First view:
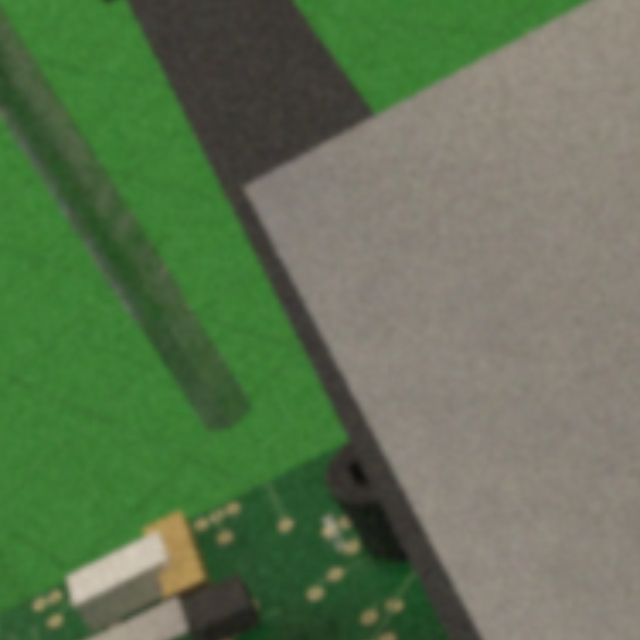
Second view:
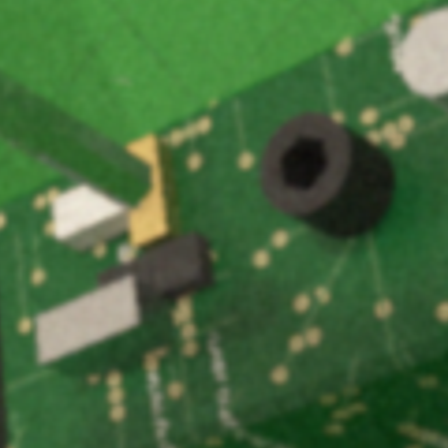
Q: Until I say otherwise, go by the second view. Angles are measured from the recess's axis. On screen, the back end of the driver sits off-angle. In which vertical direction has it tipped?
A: Up

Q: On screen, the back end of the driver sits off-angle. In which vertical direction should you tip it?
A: Down

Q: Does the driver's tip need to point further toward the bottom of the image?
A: No

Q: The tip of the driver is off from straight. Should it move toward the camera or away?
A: away

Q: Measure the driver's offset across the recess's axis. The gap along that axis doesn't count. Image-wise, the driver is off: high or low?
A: Low

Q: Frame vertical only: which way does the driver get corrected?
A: Toward the top

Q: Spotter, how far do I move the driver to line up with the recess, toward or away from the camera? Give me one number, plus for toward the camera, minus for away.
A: +2.2 mm

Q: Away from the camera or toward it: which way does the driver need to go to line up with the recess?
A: toward
